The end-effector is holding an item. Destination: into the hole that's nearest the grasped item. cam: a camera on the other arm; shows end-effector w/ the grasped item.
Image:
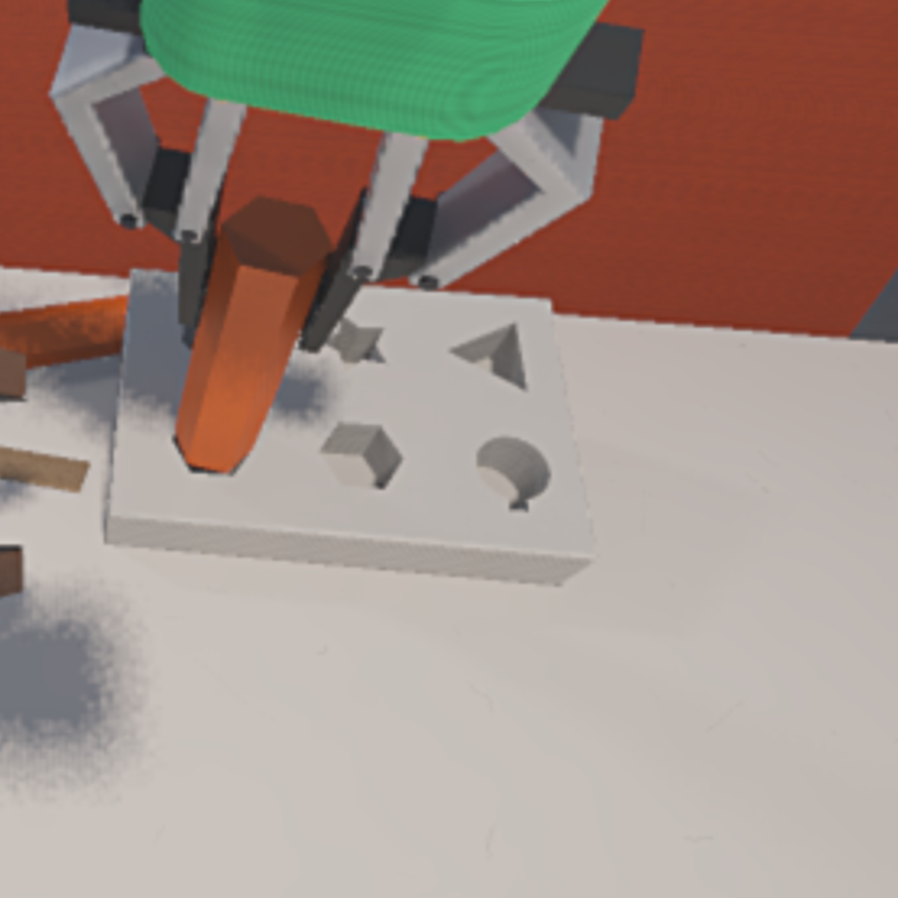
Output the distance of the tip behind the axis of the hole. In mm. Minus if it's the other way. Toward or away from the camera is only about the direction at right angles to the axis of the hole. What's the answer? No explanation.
0.1

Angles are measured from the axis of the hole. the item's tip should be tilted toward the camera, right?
no

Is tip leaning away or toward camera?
toward

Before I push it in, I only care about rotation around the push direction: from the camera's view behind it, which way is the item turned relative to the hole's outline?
Clockwise

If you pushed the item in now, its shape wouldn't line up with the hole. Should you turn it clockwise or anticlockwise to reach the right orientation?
Turn it anticlockwise.

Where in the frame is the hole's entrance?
x=212, y=442

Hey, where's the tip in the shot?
x=213, y=438

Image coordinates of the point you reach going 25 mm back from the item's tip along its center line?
x=225, y=402

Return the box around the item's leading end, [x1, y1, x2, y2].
[175, 407, 251, 471]

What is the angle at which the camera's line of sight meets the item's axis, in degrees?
33

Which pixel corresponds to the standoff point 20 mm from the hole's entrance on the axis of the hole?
x=220, y=415

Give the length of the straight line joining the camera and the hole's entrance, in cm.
32.3 cm

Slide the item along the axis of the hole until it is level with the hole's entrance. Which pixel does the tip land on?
x=212, y=442
